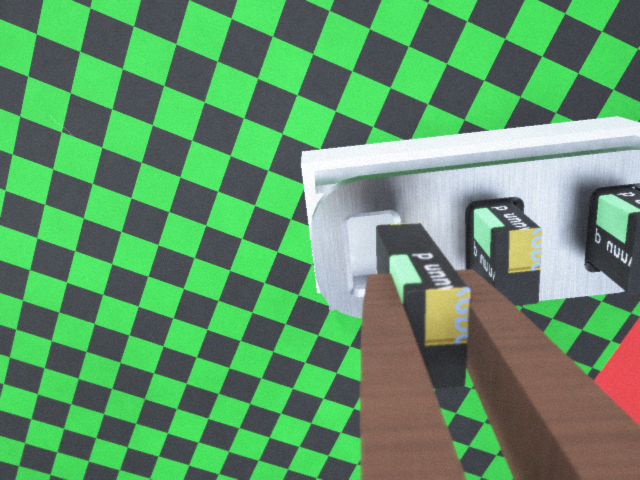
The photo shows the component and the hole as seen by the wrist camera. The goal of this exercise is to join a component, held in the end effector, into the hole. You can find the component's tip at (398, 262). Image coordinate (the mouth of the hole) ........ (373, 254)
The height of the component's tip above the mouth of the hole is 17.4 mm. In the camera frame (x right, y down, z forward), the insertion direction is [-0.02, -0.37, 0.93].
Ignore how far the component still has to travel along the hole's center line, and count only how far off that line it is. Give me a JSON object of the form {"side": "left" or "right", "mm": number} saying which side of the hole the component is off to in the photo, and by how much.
{"side": "right", "mm": 7.4}
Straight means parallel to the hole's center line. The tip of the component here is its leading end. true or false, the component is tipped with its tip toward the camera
false
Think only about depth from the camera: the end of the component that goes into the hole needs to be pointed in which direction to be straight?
Toward the camera
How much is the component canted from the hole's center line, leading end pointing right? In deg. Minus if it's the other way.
-2
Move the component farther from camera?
Yes
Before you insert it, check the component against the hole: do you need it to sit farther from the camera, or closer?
Farther
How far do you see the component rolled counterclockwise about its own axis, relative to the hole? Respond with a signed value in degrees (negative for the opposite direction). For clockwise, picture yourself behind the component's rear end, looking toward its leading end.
-4
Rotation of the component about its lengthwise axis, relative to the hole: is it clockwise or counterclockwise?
Clockwise
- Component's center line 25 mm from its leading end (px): (414, 294)
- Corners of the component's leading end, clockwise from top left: (375, 224), (421, 222), (420, 298), (376, 300)
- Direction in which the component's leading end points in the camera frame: [-0.04, -0.33, 0.94]
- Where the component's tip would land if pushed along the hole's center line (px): (391, 242)
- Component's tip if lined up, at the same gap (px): (379, 275)
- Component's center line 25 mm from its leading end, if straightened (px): (411, 297)
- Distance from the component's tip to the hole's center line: 7.8 mm
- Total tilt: 3 degrees
